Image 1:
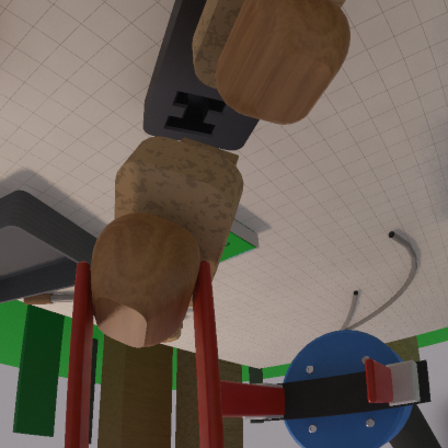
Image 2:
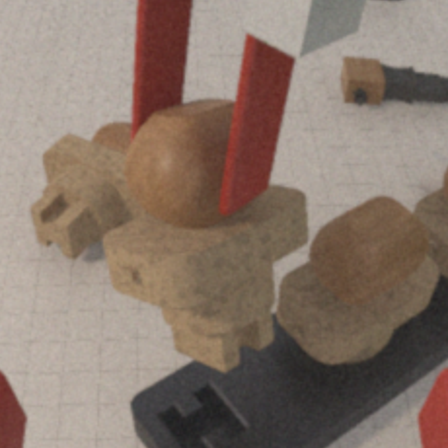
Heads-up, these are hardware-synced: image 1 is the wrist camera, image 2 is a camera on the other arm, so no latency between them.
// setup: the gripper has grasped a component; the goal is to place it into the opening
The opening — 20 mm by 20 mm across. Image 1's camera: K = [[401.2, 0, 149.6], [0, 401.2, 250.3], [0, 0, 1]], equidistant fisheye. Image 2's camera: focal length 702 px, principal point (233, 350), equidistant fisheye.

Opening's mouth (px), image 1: (196, 115)
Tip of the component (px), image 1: (206, 167)
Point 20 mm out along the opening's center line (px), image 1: (198, 151)
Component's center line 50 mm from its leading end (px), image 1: (148, 272)
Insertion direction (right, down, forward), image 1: [0.03, -0.89, 0.45]
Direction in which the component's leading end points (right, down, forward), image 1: [0.40, -0.69, 0.60]
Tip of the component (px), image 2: (224, 347)
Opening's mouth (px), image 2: (201, 419)
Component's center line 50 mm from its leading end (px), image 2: (202, 174)
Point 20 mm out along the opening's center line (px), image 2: (201, 386)
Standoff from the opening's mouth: 33.8 mm
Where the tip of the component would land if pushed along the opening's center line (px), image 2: (222, 407)
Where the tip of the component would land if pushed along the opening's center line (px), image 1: (202, 102)

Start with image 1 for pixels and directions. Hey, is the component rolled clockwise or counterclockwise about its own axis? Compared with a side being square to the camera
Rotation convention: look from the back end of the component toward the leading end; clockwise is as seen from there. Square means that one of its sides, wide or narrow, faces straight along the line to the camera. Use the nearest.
Counterclockwise

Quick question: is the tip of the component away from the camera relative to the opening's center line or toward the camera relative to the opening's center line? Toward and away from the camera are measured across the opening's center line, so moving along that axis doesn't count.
Toward

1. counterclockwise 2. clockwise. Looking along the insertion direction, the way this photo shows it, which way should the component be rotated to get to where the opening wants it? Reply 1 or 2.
2

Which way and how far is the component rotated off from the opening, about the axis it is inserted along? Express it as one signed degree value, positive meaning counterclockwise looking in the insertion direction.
+11°

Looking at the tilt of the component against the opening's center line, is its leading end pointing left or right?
Right

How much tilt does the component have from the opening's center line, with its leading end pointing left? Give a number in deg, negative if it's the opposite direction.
-20

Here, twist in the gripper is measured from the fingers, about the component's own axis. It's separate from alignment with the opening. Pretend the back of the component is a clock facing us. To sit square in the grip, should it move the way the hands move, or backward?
It should move backward, 4°.

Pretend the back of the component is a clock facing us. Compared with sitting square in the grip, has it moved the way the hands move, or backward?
It has moved the way the hands move, 4°.

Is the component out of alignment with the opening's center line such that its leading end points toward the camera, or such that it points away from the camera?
Away
